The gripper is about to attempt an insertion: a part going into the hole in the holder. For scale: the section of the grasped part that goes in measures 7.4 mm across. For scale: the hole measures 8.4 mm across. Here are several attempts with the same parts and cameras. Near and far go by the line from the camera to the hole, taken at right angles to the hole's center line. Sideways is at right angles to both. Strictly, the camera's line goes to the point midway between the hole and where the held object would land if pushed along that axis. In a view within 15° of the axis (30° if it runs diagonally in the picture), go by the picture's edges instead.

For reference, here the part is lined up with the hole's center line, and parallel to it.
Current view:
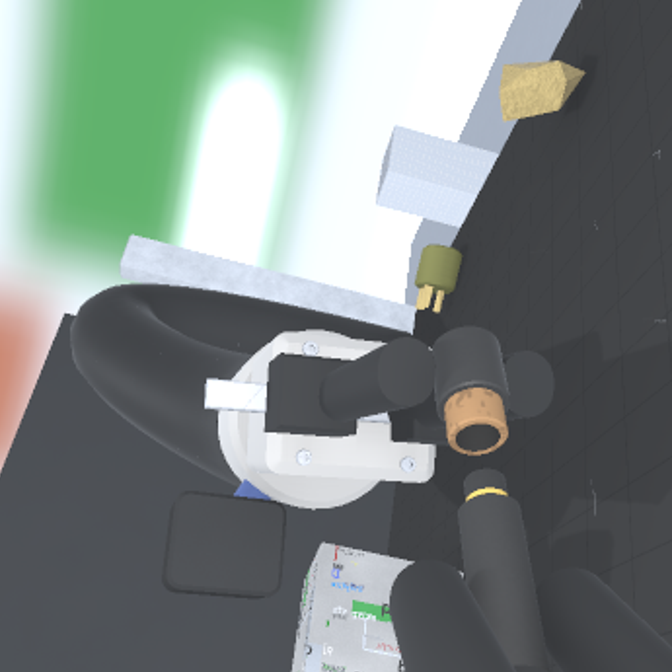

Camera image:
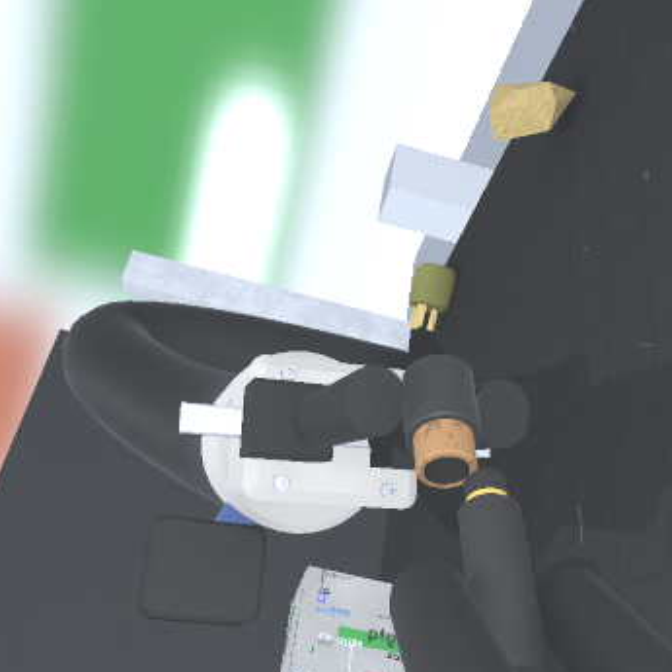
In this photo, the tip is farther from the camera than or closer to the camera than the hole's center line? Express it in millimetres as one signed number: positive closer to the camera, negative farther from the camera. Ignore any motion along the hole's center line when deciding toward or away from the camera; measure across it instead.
-2
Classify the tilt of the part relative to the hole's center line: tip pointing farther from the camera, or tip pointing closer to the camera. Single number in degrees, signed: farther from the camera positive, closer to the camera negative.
-1.3
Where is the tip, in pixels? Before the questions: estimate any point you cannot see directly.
(484, 480)
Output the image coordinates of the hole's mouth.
(446, 470)

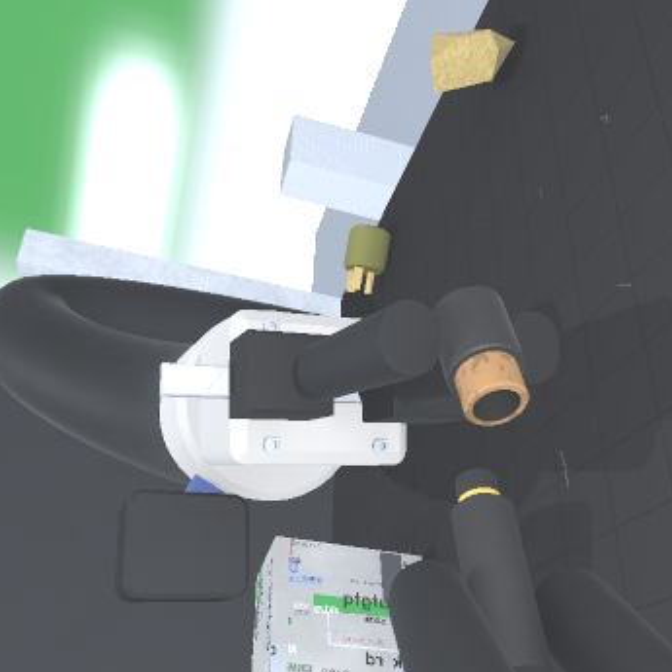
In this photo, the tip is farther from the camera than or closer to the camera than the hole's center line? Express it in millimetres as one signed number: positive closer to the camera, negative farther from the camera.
-10
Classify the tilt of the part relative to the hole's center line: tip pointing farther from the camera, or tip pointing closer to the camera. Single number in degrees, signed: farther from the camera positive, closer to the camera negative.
+1.7
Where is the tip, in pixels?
(475, 479)
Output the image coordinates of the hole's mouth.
(496, 405)

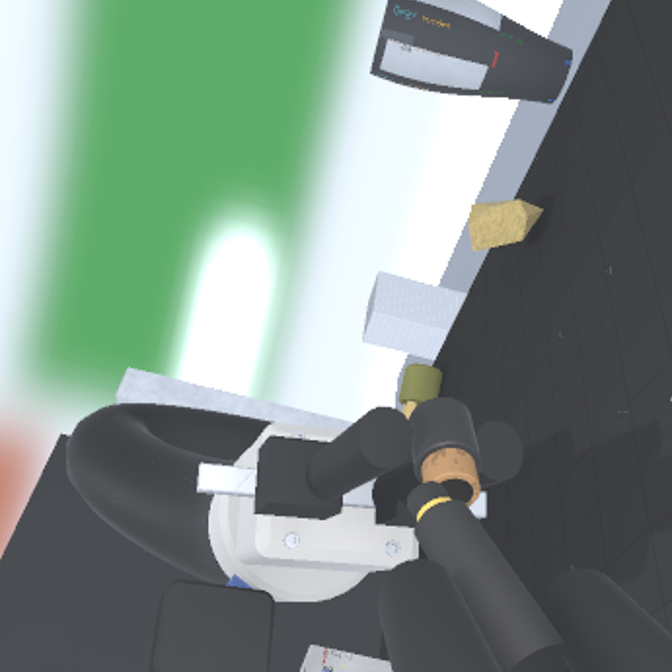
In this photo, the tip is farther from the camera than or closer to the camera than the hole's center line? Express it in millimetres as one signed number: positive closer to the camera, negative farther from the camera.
+12
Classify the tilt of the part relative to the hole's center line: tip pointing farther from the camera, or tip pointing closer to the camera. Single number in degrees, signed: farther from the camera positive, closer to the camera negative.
-8.3
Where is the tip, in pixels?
(424, 495)
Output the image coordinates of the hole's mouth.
(452, 493)

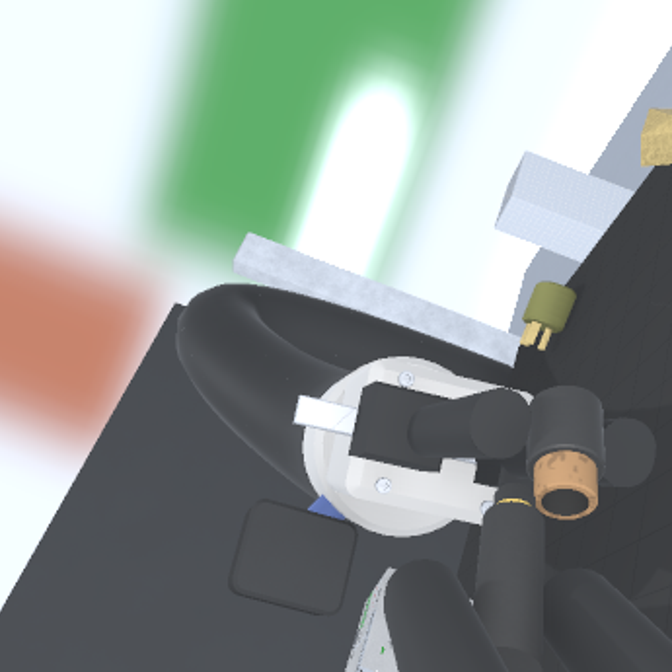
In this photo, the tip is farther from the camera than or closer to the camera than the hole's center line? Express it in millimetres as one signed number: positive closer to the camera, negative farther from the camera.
+2
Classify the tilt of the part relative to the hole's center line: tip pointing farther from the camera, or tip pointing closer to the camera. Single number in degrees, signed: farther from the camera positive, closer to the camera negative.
+9.2
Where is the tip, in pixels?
(514, 496)
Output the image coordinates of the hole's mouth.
(565, 502)

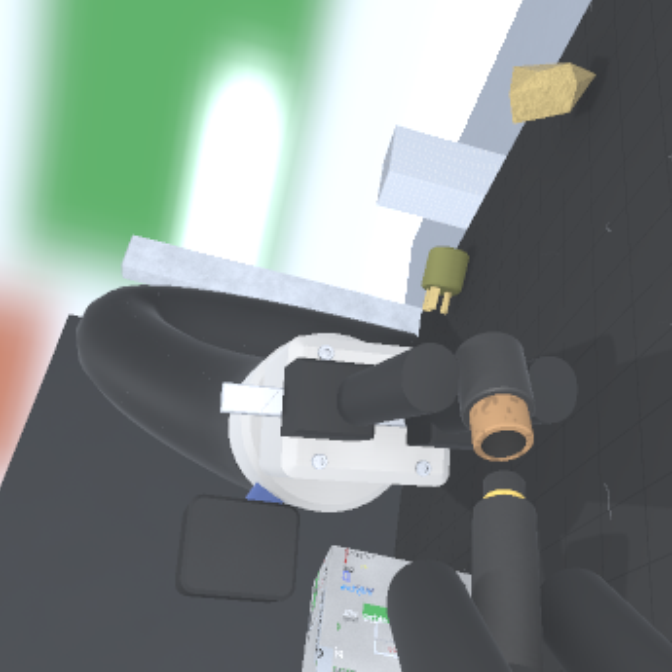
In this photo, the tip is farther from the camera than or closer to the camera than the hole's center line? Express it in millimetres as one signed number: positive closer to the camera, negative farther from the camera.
0
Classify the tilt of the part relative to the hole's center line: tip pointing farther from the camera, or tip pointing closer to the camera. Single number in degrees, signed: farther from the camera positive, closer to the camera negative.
+2.7
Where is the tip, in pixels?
(503, 482)
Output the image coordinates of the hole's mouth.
(503, 444)

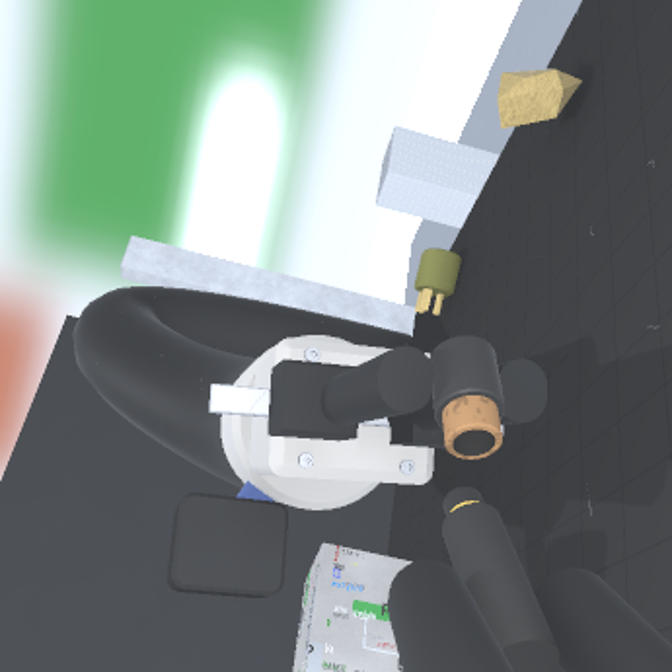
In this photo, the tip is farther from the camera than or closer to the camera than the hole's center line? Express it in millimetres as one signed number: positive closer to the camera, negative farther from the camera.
0
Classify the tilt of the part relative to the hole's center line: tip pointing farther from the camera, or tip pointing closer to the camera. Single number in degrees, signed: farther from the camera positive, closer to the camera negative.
+13.2
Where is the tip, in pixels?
(461, 500)
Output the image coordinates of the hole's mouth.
(473, 443)

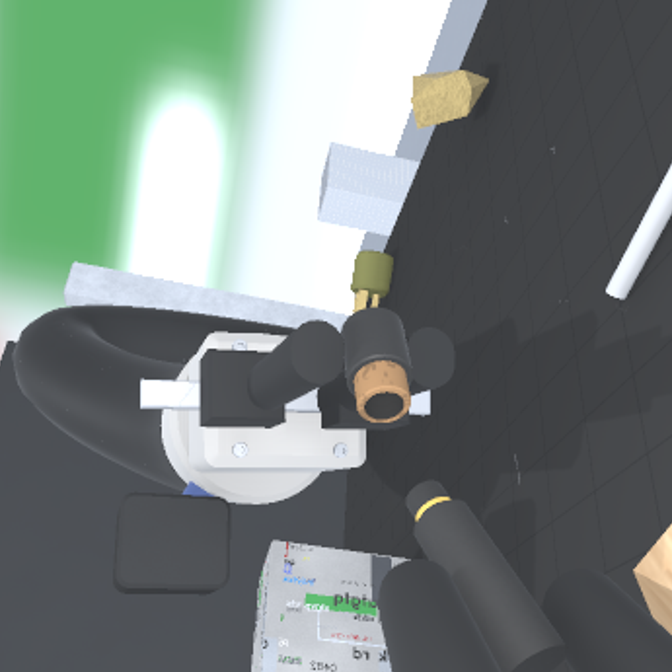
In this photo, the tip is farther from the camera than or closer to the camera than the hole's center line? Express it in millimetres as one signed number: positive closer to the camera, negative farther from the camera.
+2
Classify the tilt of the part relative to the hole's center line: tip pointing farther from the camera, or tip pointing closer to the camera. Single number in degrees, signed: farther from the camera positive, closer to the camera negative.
+1.0
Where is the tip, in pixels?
(423, 494)
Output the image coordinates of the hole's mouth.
(384, 406)
